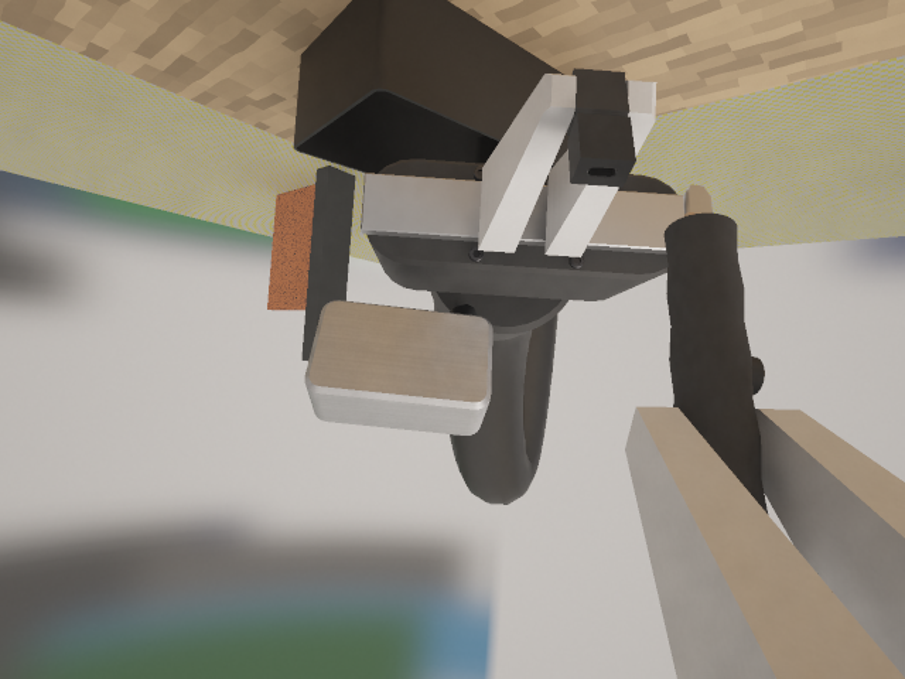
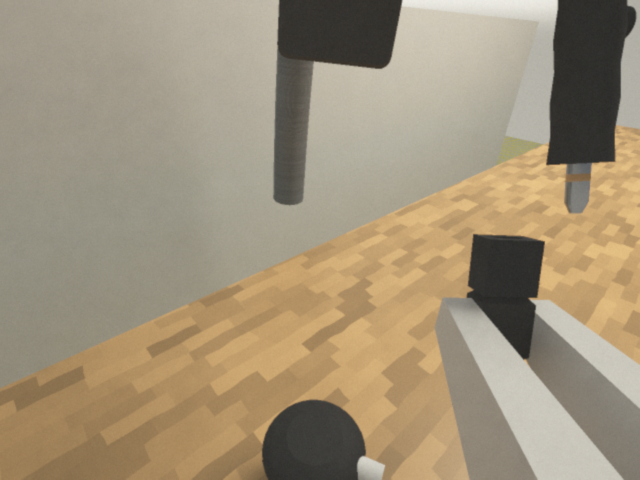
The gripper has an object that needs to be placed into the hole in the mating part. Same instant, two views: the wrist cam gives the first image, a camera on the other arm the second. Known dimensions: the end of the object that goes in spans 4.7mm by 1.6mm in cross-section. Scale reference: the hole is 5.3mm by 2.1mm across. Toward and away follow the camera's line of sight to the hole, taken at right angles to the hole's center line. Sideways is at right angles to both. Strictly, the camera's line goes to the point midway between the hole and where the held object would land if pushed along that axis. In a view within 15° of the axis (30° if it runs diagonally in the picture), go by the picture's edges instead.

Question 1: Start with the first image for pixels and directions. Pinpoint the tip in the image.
(696, 186)
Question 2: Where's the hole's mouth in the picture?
(602, 172)
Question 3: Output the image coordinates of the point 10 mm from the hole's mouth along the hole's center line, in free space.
(606, 217)
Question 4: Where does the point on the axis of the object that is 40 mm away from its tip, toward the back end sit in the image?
(712, 407)
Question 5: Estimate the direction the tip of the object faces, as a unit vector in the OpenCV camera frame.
[0.13, -0.91, 0.39]
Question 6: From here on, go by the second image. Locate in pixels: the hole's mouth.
(507, 237)
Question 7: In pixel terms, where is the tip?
(575, 213)
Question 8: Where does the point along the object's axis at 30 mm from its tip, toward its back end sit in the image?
(587, 51)
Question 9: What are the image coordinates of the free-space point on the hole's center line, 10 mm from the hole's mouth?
(514, 184)
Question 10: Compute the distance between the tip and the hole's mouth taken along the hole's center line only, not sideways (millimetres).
4.9 mm
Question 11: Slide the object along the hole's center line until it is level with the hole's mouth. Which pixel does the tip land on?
(571, 237)
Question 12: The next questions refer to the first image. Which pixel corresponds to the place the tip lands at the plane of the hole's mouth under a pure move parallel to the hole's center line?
(692, 165)
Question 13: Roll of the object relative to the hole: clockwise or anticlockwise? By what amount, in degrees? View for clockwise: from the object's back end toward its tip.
Anticlockwise, 2°
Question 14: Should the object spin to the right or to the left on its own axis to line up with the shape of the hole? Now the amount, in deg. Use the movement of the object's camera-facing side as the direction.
Right, 2°
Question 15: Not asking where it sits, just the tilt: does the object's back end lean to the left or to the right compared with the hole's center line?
Left
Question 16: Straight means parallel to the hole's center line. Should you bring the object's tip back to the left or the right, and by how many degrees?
The left, 5°
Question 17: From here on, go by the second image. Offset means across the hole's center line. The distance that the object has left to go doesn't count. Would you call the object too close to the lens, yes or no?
No
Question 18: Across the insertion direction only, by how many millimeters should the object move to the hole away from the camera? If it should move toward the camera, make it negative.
-11.3 mm
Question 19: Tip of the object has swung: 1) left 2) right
2
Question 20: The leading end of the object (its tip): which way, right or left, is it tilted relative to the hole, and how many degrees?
Right, 4°
